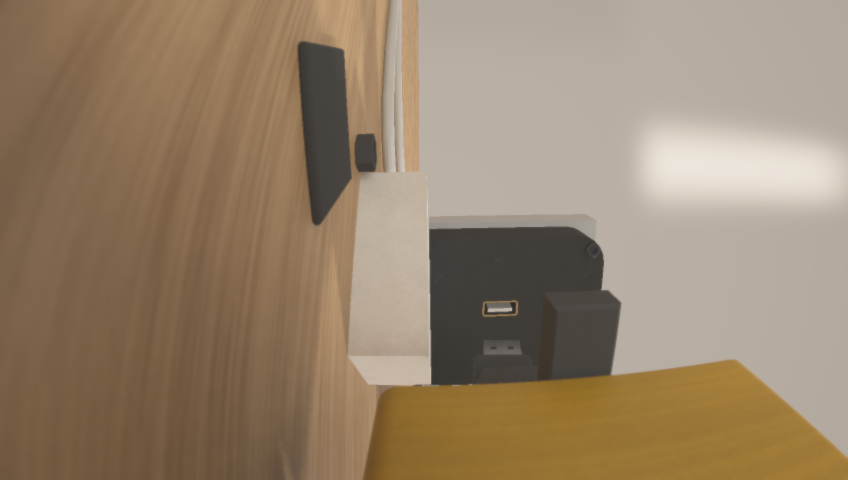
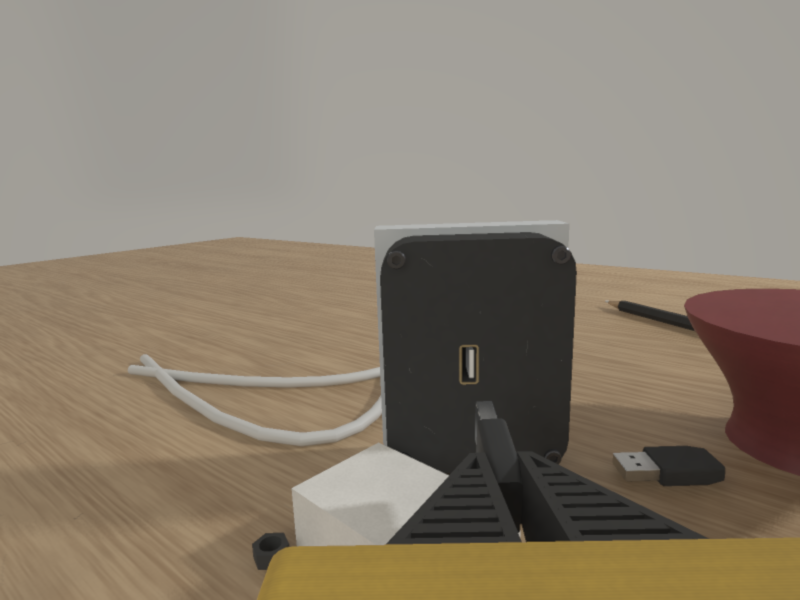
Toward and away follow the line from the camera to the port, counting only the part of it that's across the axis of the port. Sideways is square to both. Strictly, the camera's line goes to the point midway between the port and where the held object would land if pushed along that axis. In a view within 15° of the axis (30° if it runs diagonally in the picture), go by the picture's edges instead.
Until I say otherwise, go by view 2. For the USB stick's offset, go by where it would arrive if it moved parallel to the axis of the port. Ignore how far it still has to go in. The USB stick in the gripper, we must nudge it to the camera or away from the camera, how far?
To the camera, 4.1 mm.
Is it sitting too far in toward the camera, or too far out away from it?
Too far out away from it
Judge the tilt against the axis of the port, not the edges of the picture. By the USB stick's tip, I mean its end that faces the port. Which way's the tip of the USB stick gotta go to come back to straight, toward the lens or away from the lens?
Away
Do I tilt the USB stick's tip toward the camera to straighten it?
No.
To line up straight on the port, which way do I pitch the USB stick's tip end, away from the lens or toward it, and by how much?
Away from the lens, 7°
